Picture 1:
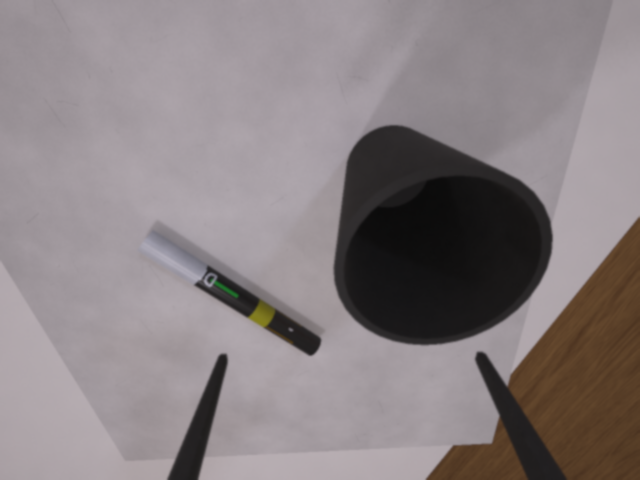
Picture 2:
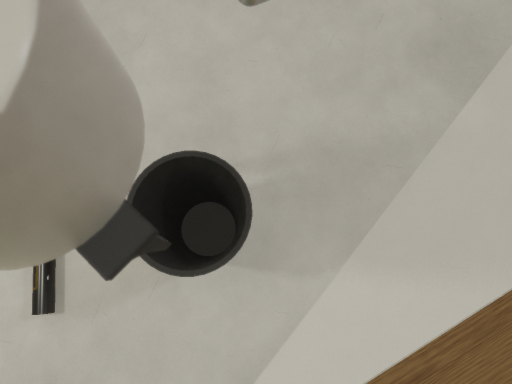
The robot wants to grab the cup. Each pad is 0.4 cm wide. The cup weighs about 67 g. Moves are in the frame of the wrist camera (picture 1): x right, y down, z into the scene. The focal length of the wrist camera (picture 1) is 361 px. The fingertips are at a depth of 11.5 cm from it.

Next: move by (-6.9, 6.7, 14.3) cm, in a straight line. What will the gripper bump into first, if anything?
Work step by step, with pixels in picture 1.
Path of the gripper's tip: (351, 356) to (237, 385)
Height above the table: 12.3 cm to 3.2 cm
Nothing is in the way.
Answer: Nothing
